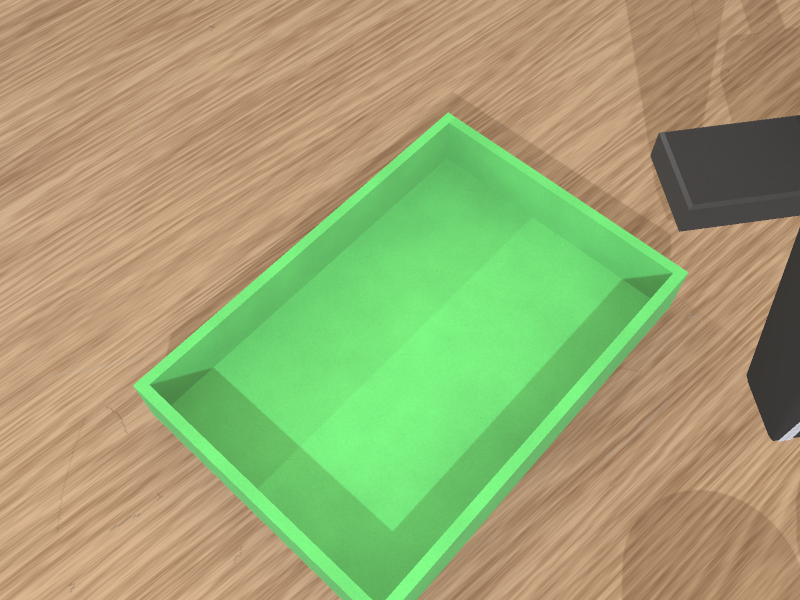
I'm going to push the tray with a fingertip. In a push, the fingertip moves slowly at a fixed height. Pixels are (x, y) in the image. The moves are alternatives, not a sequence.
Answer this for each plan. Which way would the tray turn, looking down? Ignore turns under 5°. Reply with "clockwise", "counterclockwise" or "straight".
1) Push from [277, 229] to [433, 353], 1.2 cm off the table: straight
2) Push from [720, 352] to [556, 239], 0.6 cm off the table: counterclockwise
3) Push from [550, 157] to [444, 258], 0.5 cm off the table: counterclockwise
